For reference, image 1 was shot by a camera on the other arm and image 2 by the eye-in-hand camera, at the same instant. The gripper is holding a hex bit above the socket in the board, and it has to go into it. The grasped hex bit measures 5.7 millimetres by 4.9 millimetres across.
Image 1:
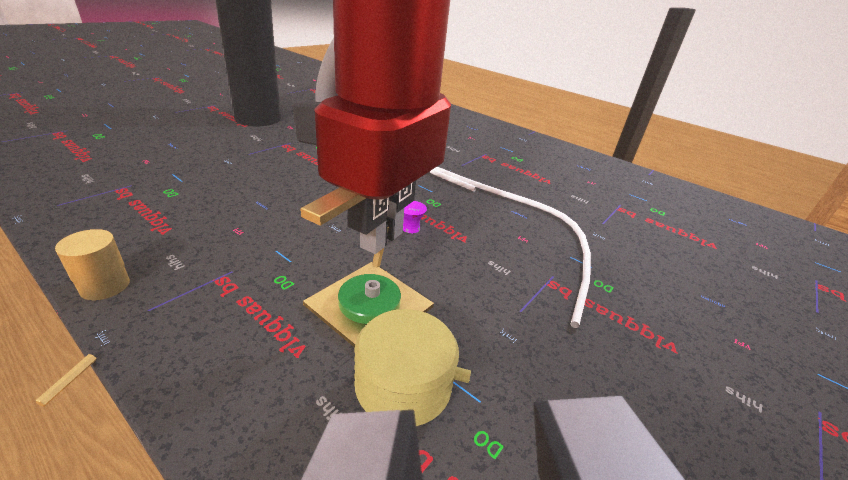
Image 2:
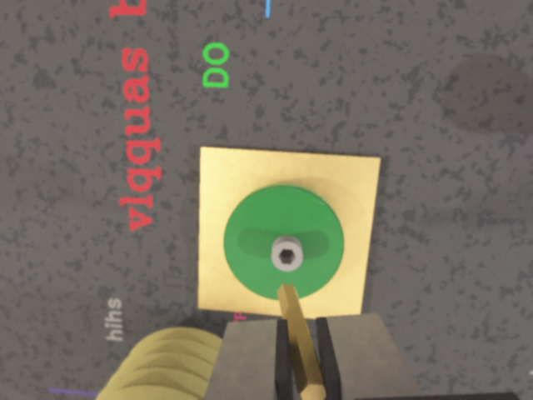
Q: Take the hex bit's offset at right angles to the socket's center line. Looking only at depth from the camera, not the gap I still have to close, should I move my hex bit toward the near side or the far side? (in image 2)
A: Toward the near side.
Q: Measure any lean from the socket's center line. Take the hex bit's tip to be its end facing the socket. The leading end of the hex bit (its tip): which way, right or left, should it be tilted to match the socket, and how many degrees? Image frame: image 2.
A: Right, 8°
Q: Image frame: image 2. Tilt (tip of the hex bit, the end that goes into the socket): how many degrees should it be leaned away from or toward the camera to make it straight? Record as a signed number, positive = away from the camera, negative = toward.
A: 5°
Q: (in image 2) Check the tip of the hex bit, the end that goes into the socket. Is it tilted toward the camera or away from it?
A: Toward the camera
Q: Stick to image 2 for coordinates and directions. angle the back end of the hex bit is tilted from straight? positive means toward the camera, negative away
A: -5°
